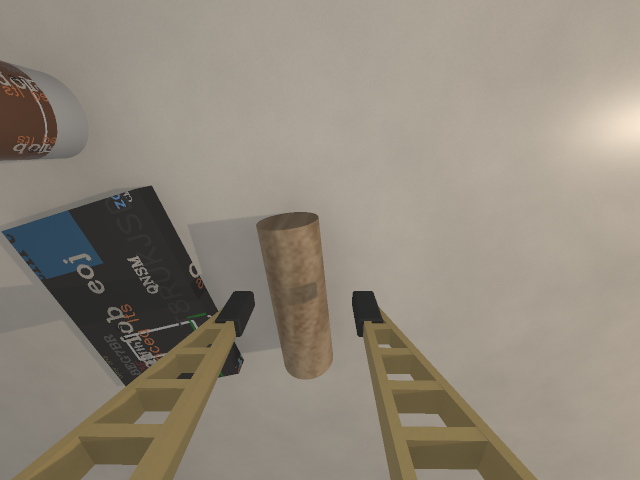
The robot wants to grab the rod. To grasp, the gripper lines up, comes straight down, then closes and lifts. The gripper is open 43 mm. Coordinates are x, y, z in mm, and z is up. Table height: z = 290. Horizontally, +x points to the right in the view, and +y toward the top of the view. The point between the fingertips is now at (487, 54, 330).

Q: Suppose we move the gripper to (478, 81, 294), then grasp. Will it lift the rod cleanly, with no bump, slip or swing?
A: Yes

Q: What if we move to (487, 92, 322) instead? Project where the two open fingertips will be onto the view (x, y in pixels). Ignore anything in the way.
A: (252, 210) and (355, 209)

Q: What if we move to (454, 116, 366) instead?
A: (20, 145) and (224, 141)

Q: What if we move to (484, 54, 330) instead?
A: (249, 298) and (346, 298)
